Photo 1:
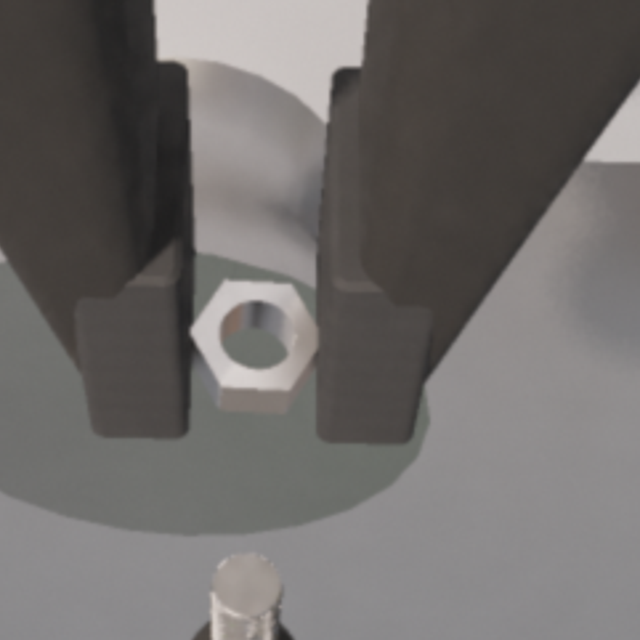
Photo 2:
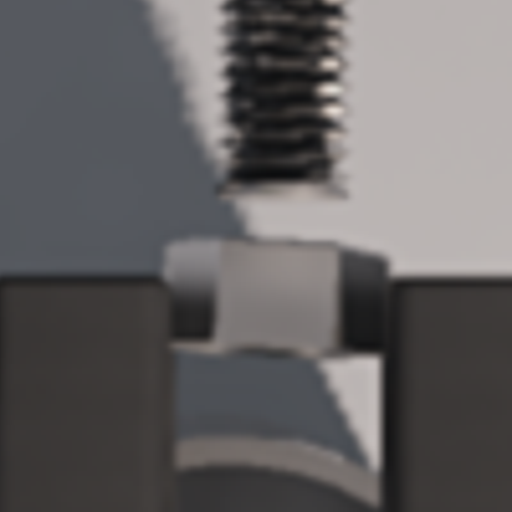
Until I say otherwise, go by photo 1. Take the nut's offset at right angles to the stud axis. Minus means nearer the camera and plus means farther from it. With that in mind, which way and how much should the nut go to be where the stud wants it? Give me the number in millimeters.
-20 mm
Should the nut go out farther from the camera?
No
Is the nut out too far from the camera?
Yes
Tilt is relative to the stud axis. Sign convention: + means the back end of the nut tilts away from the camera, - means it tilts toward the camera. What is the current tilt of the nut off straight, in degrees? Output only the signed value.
-3.5
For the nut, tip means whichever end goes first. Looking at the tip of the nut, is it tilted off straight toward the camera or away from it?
Away
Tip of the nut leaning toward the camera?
No
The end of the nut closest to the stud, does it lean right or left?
It leans left.
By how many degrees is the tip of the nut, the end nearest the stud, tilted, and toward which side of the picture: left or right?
2.7° to the left
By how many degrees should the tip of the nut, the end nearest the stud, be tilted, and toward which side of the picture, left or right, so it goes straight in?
2.7° to the right
